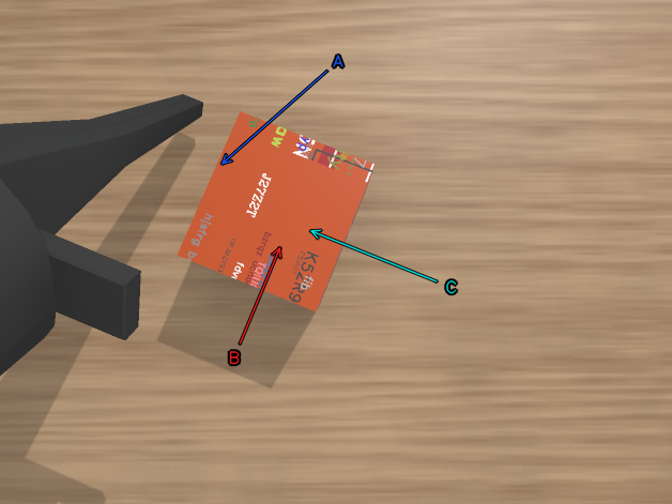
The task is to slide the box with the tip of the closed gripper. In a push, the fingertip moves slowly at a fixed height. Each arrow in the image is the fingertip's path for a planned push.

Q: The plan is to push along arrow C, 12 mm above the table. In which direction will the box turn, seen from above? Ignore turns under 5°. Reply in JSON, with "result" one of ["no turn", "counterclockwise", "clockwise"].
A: {"result": "no turn"}
